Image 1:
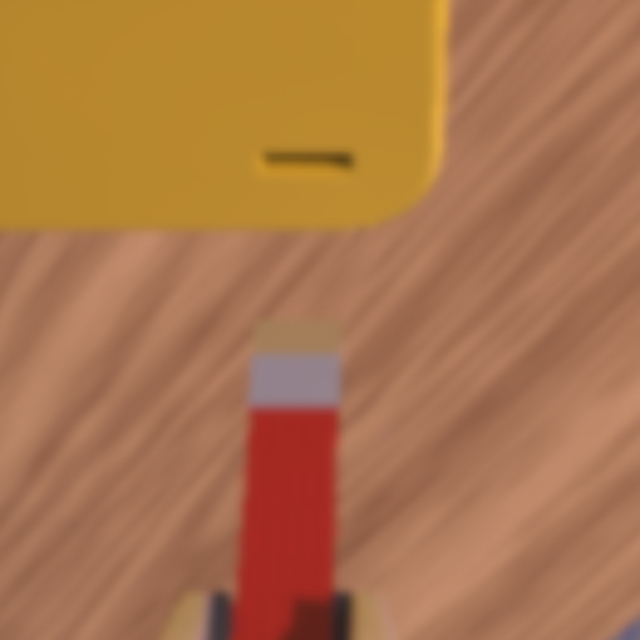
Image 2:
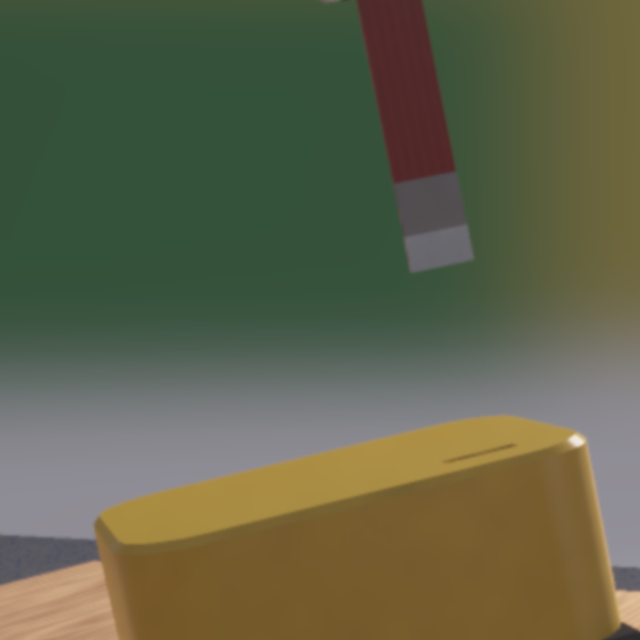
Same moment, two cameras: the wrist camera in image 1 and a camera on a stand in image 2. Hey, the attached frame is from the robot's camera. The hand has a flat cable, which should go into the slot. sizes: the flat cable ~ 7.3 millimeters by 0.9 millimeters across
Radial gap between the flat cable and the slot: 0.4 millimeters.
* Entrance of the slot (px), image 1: [306, 163]
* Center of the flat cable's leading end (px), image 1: [298, 324]
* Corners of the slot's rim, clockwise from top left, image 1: [261, 155], [350, 155], [350, 171], [262, 171]
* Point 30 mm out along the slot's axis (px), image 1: [295, 395]
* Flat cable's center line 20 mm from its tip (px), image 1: [289, 502]
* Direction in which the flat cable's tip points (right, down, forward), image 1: [0.00, -0.82, 0.58]
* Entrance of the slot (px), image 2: [479, 453]
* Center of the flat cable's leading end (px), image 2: [442, 266]
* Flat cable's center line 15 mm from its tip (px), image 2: [415, 133]
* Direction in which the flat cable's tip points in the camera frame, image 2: [0.19, 0.98, 0.10]
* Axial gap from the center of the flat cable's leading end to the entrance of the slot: 21.6 mm
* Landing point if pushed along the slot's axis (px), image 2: [479, 453]
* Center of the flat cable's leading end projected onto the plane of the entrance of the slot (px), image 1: [306, 163]
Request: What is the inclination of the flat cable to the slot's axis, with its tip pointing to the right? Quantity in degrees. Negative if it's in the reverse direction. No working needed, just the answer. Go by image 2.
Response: 0
